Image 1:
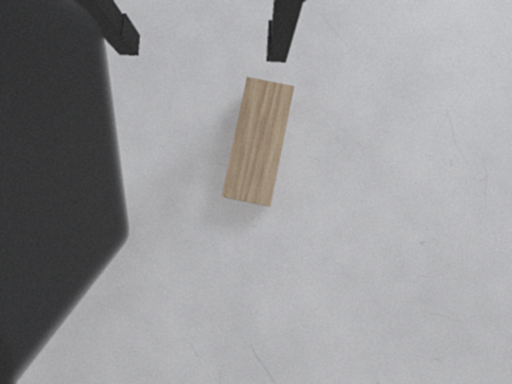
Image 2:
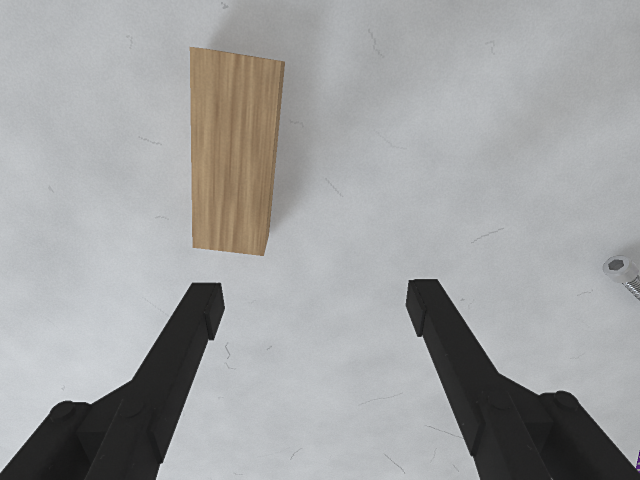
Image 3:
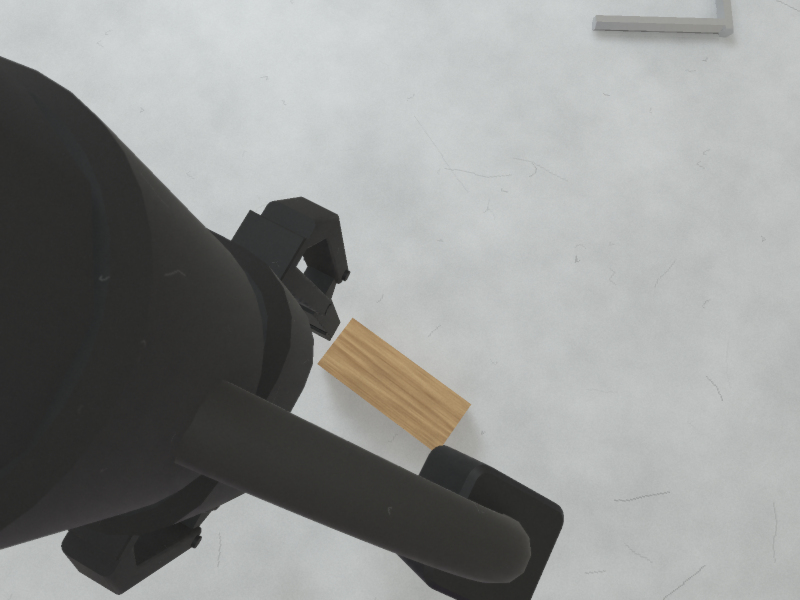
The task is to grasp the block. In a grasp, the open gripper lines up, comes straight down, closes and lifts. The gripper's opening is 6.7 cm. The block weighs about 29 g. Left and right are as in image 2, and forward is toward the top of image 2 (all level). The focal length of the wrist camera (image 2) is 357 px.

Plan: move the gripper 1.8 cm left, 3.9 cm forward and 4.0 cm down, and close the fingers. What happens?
It's held firmly, and lifts cleanly.
